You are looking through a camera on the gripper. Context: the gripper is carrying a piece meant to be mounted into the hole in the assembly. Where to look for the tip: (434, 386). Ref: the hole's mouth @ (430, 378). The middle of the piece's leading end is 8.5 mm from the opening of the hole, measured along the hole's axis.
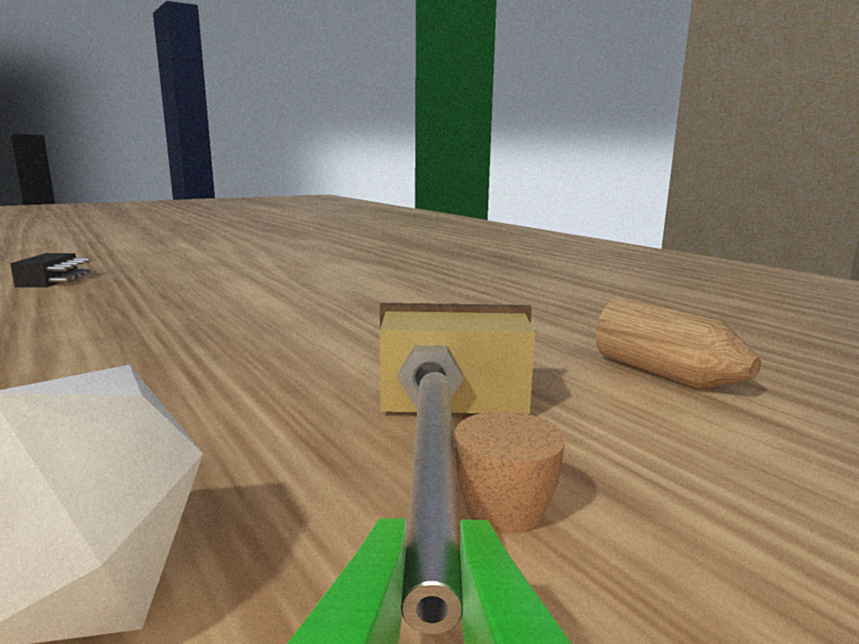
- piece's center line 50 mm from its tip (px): (433, 456)
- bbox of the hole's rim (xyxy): [415, 364, 445, 392]
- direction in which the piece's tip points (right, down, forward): [0.01, -0.25, 0.97]
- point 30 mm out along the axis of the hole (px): (429, 415)
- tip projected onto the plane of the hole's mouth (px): (435, 377)

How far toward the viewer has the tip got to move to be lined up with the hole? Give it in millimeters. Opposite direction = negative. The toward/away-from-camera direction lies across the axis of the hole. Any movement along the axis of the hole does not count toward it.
-0.5

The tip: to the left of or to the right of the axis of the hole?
right

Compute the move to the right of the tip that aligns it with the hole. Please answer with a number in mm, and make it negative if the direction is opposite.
-1.6

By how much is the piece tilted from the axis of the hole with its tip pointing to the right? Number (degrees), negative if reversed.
0

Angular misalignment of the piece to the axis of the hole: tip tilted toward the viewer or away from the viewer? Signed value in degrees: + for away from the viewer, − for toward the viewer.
2

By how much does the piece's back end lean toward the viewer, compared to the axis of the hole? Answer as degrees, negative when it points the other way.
2
